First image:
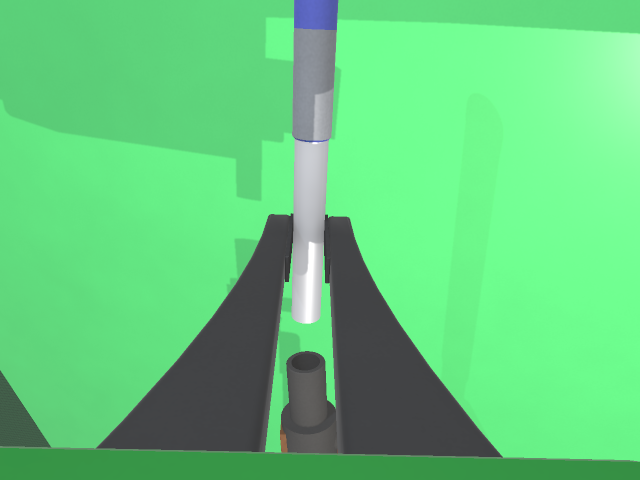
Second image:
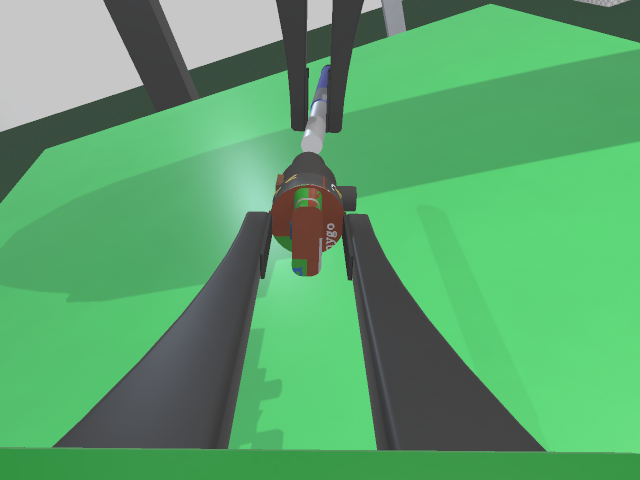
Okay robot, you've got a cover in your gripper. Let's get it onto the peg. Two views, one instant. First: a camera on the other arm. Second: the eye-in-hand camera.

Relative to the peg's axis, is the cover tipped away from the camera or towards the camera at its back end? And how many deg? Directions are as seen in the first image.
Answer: Towards, 5°

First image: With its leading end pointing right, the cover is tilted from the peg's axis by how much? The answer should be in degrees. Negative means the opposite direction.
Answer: -4

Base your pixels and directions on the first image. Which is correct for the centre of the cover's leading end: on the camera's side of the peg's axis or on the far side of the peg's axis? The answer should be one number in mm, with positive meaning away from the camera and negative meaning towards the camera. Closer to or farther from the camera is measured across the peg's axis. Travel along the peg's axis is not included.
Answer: 2

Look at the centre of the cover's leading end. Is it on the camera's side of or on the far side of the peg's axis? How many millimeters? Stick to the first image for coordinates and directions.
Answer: Far side, 2 mm

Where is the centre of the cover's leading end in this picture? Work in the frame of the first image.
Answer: (305, 361)

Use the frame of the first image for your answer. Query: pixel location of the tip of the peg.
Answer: (305, 315)

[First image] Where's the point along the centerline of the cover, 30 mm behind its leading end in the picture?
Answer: (309, 432)

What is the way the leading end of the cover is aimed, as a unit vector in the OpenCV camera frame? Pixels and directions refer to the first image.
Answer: [-0.04, -0.94, -0.35]

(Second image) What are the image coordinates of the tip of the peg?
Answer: (311, 145)

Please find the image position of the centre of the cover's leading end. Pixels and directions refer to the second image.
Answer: (308, 168)

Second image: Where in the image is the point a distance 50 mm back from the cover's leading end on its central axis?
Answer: (307, 219)

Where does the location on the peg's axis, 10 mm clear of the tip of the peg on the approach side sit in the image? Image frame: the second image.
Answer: (309, 153)

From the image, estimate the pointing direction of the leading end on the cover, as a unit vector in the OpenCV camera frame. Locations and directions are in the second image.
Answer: [-0.02, -0.43, 0.90]

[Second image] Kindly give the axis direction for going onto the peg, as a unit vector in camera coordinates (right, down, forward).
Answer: [0.07, -0.50, 0.86]

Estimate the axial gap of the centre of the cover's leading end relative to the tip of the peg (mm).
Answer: 20 mm

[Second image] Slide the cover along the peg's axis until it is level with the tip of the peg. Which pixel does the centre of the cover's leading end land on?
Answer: (312, 150)

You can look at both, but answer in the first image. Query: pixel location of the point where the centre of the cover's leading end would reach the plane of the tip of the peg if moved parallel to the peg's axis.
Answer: (307, 311)

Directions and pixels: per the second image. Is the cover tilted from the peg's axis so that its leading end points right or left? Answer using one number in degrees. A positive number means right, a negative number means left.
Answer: -3
